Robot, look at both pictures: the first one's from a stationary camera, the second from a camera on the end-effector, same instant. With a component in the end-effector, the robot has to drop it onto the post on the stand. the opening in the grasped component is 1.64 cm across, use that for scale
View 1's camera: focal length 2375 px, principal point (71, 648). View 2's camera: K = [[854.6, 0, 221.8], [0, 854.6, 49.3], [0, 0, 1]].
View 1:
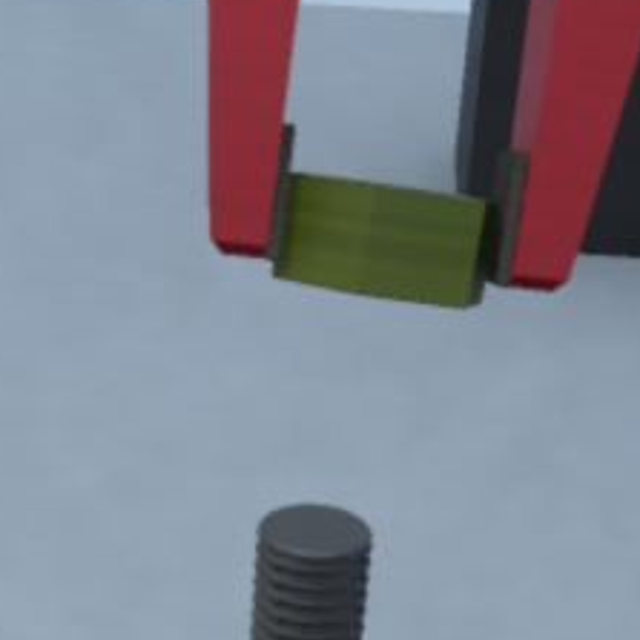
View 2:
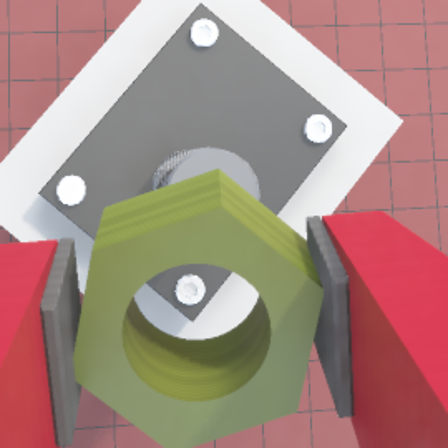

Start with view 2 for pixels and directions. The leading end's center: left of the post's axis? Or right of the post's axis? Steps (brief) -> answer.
Leading end at (196, 279), post at (212, 195)
Gap along the axis ≈ 30.8 mm
Pushed straight on, it lands at (180, 252)
Its miss has a component of 31.6 px left
Scale that way ≈ 6.17 px/mm
Offset = 31.6 / 6.17 = 5.1 mm
So: Left
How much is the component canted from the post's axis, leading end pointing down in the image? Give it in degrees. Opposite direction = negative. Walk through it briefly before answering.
Leading end at (196, 279)
10 mm back along its center line: (196, 317)
If it were straight, that would be at (203, 291)
The difference has a component of 27.0 px down in the image
At about 9.06 px/mm, that's 27.0 / 9.06 = 3.0 mm
Its tail end leans asin(3.0 / 10) = 17° that way, so its leading end points up in the image
So: -17
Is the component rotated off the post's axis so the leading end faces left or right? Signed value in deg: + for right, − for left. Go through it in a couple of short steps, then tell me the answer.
Leading end at (196, 279)
10 mm back along its center line: (196, 317)
If it were straight, that would be at (203, 291)
The difference has a component of 6.5 px left
At about 8.77 px/mm, that's 6.5 / 8.77 = 0.7 mm
Its tail end leans asin(0.7 / 10) = 4° that way, so its leading end points right
So: 4
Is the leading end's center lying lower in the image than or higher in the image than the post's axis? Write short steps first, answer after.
Leading end at (196, 279), post at (212, 195)
Gap along the axis ≈ 30.8 mm
Pushed straight on, it lands at (180, 252)
Its miss has a component of 56.4 px down in the image
Scale that way ≈ 6.3 px/mm
Offset = 56.4 / 6.3 = 9.0 mm
So: Lower
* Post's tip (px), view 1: (315, 527)
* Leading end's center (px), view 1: (377, 291)
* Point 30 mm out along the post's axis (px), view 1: (333, 318)
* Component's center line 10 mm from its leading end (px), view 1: (390, 214)
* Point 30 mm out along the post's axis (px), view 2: (236, 205)
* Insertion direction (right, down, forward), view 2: [-0.11, 0.13, 0.99]
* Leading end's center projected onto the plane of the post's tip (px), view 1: (357, 502)
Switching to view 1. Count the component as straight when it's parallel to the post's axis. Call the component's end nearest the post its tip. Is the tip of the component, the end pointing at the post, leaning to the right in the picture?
No
